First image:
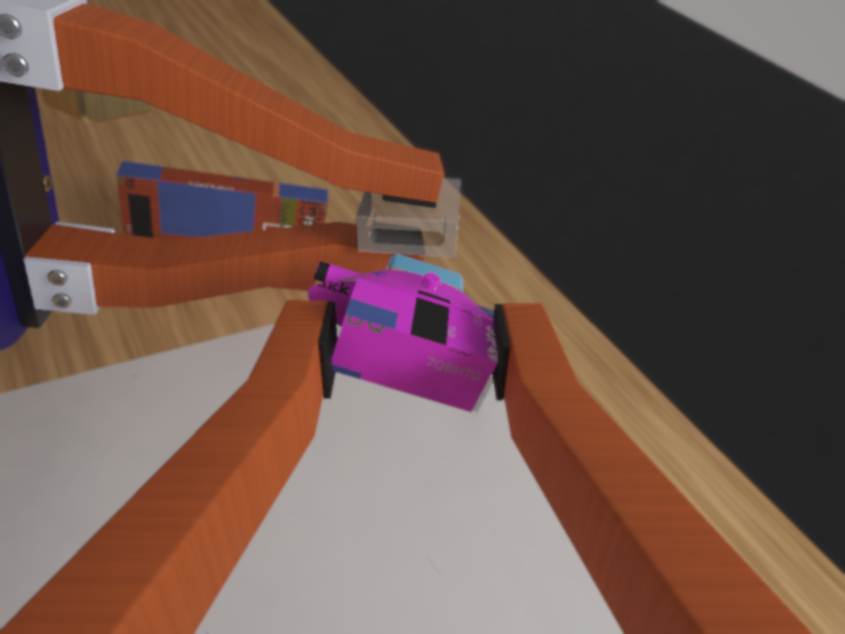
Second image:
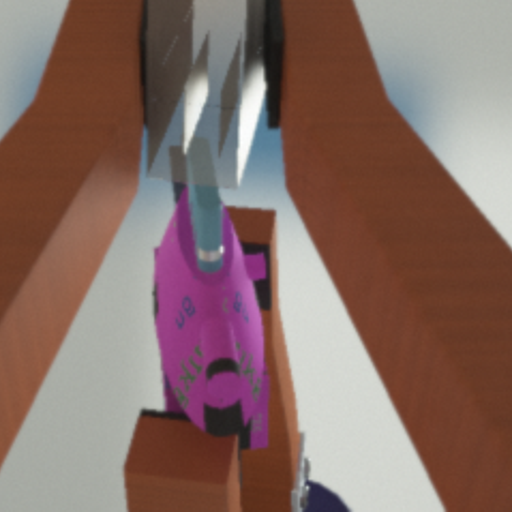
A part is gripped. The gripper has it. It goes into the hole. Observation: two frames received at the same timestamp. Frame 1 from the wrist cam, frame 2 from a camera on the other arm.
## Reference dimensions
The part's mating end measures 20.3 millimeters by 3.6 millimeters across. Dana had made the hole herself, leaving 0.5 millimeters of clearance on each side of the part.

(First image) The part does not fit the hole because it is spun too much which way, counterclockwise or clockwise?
clockwise
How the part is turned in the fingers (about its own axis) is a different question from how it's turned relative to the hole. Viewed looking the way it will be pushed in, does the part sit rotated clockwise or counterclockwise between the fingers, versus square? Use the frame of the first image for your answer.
clockwise
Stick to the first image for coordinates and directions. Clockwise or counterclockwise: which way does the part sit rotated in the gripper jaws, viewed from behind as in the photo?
Clockwise
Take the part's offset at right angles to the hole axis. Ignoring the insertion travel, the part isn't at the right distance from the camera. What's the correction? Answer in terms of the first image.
Bring it closer to the camera.
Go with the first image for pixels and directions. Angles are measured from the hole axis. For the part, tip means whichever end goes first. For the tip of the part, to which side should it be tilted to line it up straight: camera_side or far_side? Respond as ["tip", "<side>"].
["tip", "camera_side"]
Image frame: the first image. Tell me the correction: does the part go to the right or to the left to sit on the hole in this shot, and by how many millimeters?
To the left, 6.9 millimeters
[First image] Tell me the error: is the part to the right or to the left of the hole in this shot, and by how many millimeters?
To the right, 6.9 millimeters
